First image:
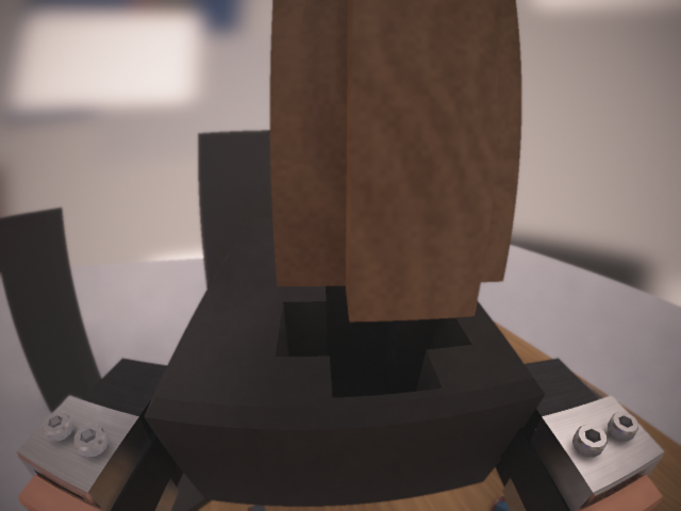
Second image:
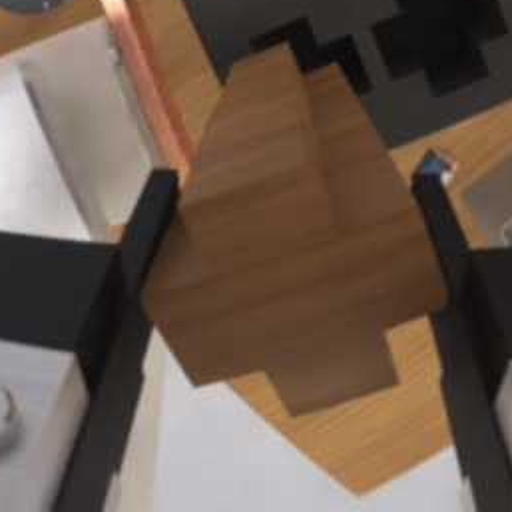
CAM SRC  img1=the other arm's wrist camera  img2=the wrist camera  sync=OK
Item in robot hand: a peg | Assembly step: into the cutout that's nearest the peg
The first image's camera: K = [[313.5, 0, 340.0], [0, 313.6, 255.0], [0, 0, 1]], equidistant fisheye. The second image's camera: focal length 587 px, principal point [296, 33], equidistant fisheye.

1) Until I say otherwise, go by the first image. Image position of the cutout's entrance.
[371, 323]
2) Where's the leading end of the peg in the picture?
[389, 265]
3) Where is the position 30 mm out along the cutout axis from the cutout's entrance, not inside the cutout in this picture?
[383, 141]
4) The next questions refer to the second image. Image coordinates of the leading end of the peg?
[284, 112]
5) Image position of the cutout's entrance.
[302, 86]
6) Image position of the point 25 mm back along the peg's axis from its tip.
[287, 147]
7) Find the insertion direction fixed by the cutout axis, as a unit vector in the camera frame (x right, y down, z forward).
[0.06, -0.17, 0.98]
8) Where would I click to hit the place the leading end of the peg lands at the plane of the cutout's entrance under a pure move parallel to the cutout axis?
[288, 96]
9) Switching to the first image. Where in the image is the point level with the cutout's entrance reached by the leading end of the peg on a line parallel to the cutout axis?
[381, 338]
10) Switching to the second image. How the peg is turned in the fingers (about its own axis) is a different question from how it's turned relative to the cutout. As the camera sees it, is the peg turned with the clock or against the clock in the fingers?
against
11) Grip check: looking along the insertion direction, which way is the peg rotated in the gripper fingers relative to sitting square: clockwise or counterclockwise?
Counterclockwise
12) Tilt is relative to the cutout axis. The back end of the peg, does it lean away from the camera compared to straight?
No
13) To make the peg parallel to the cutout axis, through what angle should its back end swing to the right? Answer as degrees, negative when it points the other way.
-5
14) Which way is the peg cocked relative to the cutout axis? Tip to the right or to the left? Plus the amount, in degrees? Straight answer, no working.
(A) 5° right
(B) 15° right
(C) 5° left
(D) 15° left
C
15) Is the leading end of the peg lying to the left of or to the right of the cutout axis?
left
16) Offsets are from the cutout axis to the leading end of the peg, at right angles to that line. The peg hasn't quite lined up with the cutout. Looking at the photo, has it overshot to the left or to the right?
It has overshot to the left.
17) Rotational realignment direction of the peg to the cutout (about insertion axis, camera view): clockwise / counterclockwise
counterclockwise
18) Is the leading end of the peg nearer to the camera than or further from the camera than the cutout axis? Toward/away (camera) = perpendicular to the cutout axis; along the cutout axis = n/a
further
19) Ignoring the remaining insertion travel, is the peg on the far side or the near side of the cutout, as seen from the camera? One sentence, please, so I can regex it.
It is on the far side.
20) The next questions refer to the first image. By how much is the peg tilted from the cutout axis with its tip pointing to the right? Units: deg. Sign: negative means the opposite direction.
+1
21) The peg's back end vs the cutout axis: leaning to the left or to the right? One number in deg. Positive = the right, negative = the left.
-1
